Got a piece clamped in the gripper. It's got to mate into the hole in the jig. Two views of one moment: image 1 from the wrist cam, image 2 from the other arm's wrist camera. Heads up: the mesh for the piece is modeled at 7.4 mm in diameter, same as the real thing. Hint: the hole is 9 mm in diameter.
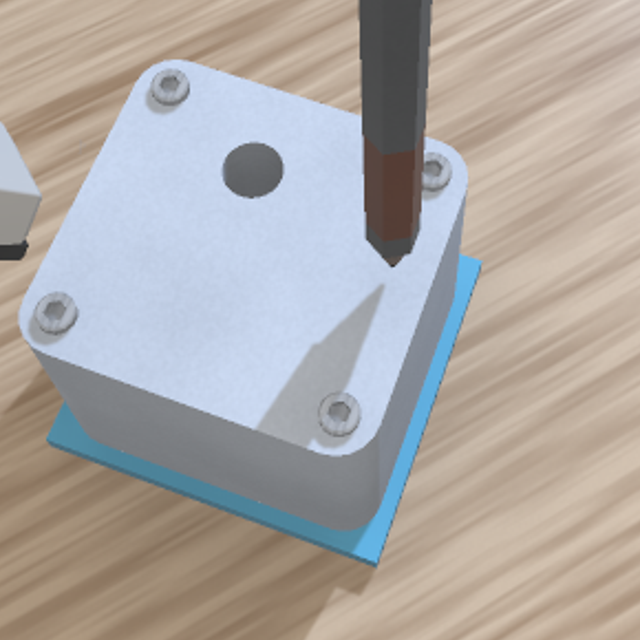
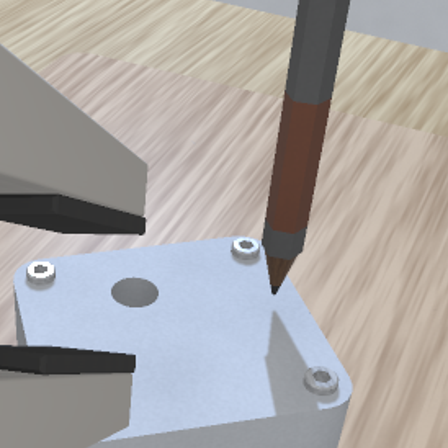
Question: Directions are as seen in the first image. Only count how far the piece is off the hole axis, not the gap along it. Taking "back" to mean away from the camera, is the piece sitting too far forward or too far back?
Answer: too far forward

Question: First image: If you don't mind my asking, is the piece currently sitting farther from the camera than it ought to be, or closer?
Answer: closer

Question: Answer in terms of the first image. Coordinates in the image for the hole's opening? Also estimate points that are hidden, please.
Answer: x=252, y=170

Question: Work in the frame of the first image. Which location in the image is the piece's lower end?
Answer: x=392, y=265

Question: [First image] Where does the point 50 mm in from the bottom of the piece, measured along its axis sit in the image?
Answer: x=394, y=88

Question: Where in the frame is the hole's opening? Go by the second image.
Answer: x=134, y=292

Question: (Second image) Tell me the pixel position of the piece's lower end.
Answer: x=273, y=293

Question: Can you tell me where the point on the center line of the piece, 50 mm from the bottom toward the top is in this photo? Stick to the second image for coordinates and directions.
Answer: x=317, y=39

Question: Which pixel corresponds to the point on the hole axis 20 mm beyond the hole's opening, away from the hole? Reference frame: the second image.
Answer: x=139, y=204

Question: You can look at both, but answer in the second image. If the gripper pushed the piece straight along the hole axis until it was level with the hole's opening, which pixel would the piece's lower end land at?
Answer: x=272, y=302

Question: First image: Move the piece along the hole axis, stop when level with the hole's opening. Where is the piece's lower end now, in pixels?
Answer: x=392, y=271
